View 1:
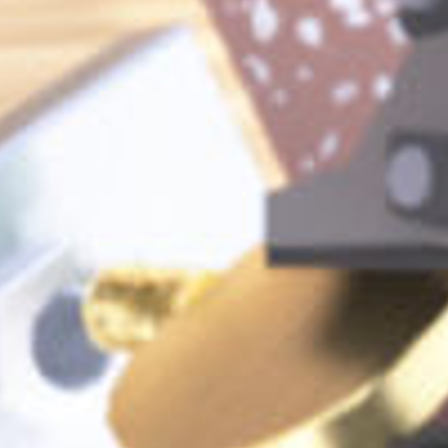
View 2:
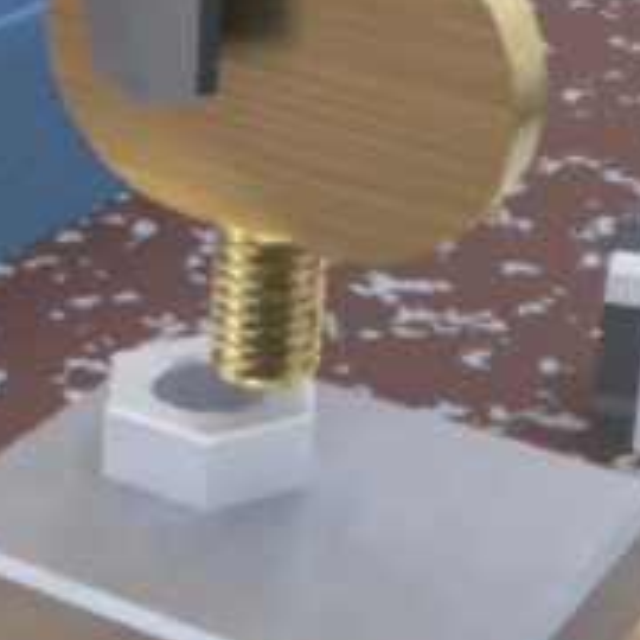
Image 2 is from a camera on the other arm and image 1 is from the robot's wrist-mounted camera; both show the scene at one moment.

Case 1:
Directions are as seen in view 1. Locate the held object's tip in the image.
[118, 307]
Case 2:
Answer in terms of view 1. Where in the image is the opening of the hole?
[76, 340]
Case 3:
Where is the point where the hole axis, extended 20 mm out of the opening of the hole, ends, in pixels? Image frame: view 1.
[191, 352]
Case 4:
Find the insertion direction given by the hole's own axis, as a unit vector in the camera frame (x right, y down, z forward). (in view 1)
[-0.68, -0.02, 0.74]
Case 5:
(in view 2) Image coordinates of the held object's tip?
[263, 363]
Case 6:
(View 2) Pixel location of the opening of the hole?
[209, 382]
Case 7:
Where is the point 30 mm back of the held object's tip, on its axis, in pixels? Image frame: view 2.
[282, 52]
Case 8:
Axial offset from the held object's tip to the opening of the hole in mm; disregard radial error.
2.9 mm
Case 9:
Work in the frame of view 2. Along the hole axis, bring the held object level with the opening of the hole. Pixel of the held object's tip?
[261, 392]
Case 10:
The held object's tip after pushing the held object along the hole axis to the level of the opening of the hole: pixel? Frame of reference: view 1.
[103, 306]
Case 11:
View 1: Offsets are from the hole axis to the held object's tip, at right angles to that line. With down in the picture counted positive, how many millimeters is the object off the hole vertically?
-3.9 mm
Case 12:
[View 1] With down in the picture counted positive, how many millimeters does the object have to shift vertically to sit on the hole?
3.9 mm
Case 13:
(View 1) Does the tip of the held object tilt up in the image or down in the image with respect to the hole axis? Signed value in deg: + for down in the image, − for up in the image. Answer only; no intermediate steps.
-1
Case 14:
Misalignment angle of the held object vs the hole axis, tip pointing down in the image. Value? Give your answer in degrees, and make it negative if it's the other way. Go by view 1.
-1
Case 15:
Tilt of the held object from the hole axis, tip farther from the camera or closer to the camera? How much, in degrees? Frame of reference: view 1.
closer, 4°
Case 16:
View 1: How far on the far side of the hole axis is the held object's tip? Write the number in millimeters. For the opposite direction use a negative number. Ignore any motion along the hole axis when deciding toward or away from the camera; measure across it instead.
3.0
